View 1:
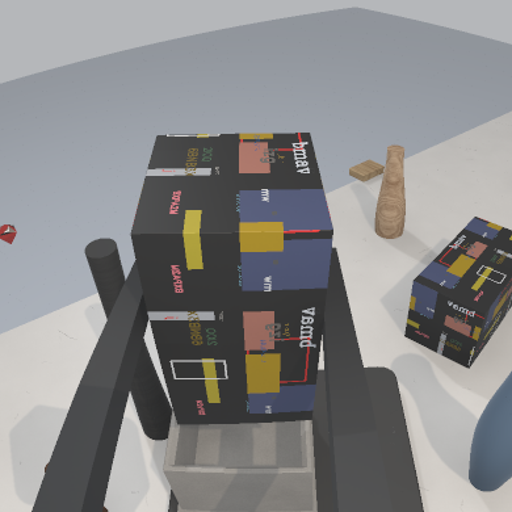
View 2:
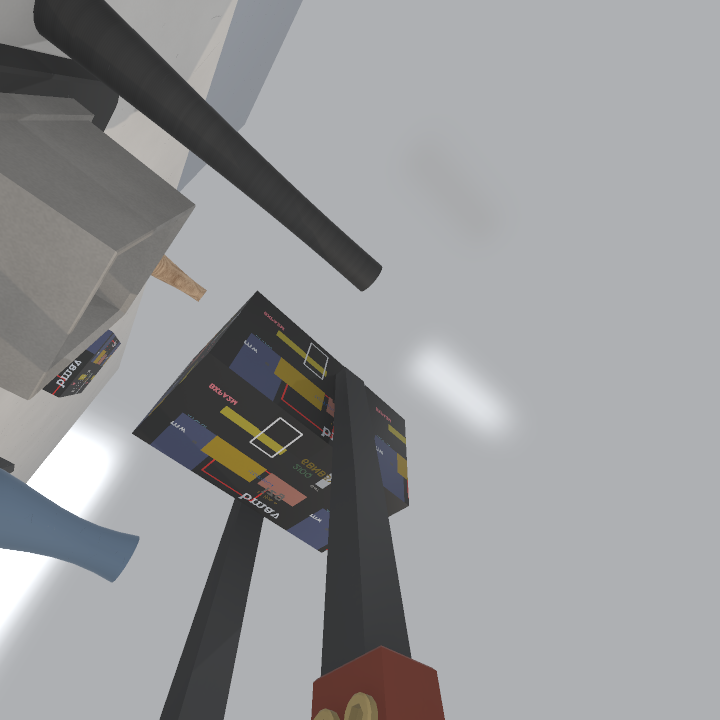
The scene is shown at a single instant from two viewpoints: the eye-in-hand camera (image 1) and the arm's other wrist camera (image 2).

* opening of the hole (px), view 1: [239, 413]
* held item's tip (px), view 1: [242, 370]
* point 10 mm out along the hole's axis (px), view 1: [237, 399]
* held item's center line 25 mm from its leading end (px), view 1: [239, 329]
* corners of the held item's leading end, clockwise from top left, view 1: [183, 324], [298, 321], [311, 420], [177, 424]
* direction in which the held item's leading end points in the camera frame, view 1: [-0.06, 0.83, 0.55]
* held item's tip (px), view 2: [199, 356]
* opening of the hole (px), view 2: [122, 292]
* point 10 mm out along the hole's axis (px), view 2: [150, 310]
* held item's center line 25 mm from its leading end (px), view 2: [252, 397]
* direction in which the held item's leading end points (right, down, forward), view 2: [-0.70, -0.63, -0.34]
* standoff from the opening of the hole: 32.0 mm
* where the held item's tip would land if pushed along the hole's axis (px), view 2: [113, 303]
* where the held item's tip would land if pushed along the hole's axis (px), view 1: [249, 416]
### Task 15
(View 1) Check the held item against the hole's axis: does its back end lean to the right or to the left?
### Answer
right
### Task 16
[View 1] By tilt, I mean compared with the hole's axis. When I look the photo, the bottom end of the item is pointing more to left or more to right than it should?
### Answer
left
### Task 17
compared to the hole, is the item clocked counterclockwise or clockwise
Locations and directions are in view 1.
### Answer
counterclockwise
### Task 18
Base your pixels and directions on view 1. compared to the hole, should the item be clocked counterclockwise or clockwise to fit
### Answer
clockwise
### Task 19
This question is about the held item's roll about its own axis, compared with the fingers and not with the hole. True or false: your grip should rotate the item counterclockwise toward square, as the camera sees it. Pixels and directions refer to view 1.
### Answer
False
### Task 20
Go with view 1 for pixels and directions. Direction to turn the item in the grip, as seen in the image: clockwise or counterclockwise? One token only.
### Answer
clockwise
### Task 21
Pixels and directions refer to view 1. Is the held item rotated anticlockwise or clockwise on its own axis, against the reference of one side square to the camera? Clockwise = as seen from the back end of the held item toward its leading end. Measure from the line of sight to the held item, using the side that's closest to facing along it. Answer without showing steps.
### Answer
clockwise
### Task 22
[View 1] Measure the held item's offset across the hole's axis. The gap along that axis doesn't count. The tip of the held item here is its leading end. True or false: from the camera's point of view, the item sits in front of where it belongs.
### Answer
True
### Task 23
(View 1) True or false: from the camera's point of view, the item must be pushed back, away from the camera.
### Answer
True
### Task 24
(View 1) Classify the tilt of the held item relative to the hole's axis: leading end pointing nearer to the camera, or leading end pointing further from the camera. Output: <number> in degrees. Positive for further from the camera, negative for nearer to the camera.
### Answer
5
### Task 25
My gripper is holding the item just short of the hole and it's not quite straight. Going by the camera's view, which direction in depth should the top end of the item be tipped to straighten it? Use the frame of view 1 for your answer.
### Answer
Away from the camera
